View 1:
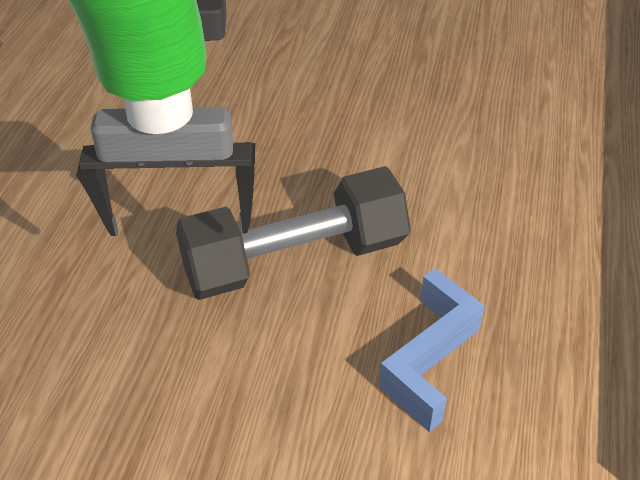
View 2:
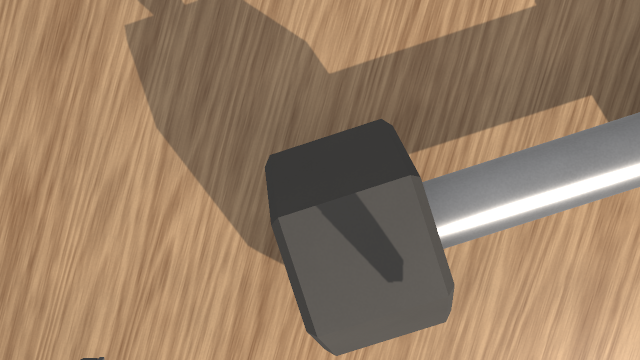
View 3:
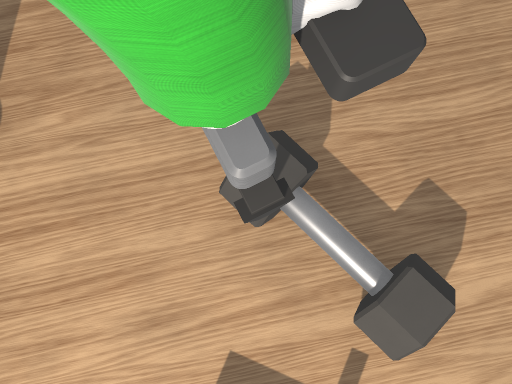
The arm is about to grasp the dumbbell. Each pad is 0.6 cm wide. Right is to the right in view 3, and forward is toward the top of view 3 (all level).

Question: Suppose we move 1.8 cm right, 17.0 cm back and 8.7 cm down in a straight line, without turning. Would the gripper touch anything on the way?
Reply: Yes.
